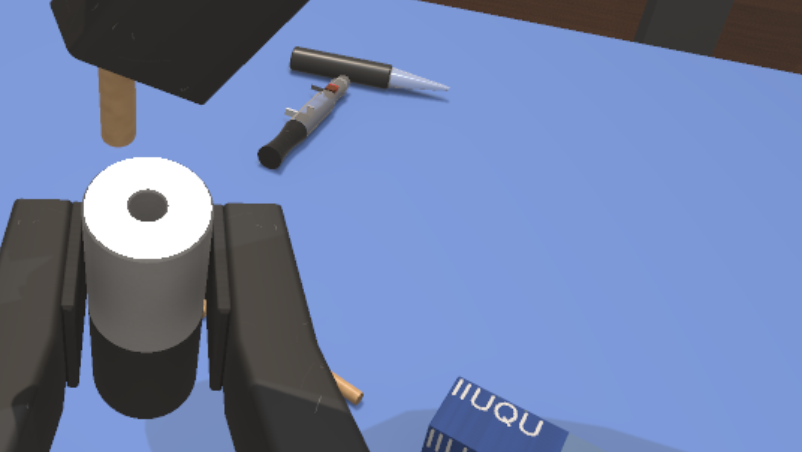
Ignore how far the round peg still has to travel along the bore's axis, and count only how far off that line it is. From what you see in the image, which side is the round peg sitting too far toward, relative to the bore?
The left
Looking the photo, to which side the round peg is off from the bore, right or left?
Left
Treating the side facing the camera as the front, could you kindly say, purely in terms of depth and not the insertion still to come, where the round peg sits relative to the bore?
In front of it
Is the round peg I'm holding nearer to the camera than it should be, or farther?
It's nearer than it should be.
